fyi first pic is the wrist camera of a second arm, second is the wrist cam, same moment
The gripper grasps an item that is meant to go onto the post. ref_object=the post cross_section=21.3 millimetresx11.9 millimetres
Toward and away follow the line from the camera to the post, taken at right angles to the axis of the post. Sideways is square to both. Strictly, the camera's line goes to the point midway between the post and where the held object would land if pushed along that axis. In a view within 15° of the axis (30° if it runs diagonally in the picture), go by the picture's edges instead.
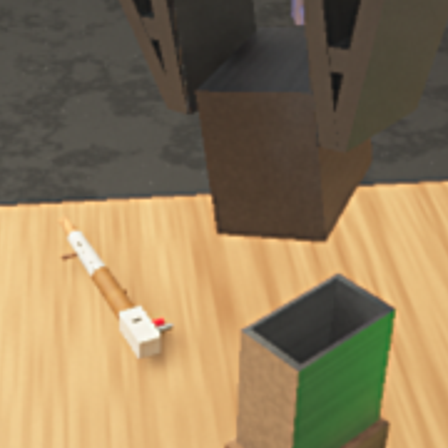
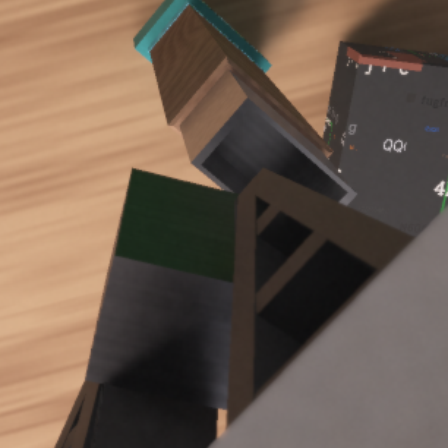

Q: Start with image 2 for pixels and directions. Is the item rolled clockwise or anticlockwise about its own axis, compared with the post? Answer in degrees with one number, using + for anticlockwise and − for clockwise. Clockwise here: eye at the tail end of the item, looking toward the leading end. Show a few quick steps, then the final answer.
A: Across its leading end, its midline runs from (118, 224) to (313, 270)
Matched to the post, that would run from (139, 186) to (290, 305)
So it's rolled about 27° anticlockwise
=> 27
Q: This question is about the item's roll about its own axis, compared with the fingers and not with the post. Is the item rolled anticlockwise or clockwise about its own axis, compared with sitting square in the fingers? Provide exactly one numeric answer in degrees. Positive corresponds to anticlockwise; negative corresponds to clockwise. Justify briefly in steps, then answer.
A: Across its leading end, its midline runs from (118, 224) to (313, 270)
Square in the fingers, that would run from (134, 191) to (295, 300)
So it's rolled about 23° anticlockwise
=> 23
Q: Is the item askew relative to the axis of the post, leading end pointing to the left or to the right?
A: Right
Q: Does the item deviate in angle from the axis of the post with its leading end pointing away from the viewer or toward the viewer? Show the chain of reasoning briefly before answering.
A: Leading end at (217, 247)
20 mm back along its center line: (216, 335)
If it were straight, that would be at (236, 310)
The difference has a component of 17.0 px away from the viewer
At about 8.4 px/mm, that's 17.0 / 8.4 = 2.0 mm
Its tail end leans asin(2.0 / 20) = 6° that way, so its leading end points toward the viewer
=> Toward
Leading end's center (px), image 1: (298, 198)
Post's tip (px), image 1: (319, 319)
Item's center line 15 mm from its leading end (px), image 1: (288, 104)
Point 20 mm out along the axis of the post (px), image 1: (330, 208)
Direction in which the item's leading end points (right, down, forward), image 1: [0.15, 0.87, 0.48]
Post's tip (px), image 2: (275, 178)
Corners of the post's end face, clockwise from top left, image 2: (247, 97), (357, 194), (301, 254), (190, 163)
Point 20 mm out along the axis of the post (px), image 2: (301, 223)
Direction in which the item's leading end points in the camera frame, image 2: [0.00, -0.52, 0.85]
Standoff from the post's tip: 14.9 mm
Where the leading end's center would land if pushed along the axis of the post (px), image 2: (206, 212)
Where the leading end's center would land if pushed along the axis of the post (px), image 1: (292, 277)
